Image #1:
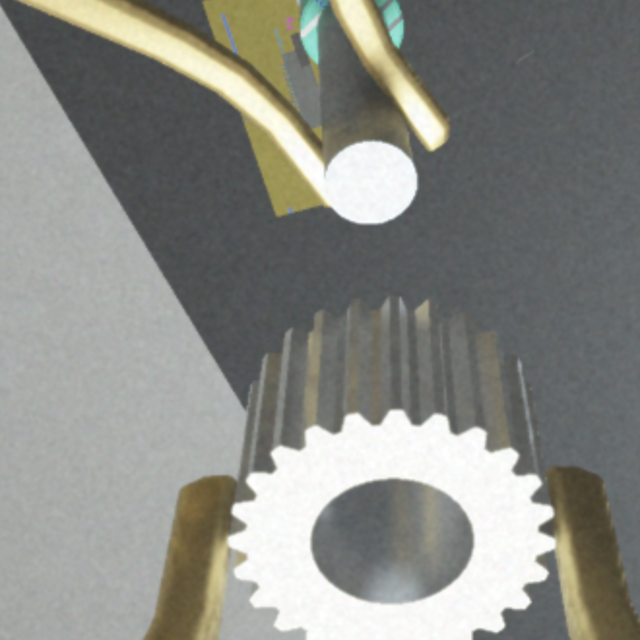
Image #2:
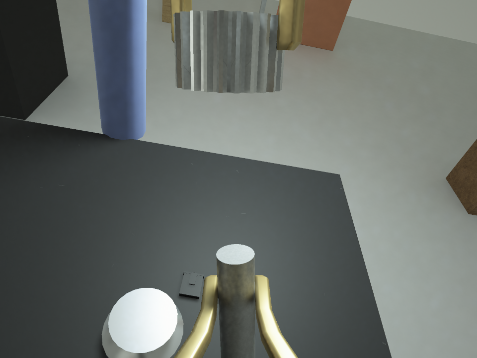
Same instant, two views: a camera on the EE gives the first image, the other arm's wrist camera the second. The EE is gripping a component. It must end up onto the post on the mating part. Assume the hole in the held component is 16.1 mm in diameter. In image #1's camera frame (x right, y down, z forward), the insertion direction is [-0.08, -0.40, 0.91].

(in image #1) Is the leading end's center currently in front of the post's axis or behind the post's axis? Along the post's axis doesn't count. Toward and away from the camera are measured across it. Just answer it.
in front
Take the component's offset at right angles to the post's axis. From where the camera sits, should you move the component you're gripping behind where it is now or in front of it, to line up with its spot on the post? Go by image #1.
Behind
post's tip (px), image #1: (370, 183)
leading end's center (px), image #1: (390, 416)
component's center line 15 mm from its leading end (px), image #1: (392, 513)
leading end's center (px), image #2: (229, 87)
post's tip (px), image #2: (235, 253)
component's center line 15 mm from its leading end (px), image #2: (230, 32)
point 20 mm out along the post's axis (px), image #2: (234, 202)
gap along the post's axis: 58.5 mm
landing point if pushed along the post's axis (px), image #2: (233, 257)
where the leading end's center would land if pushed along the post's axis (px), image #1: (363, 168)
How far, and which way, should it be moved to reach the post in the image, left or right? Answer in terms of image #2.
0.6 mm right
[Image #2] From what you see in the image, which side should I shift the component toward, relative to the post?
The right
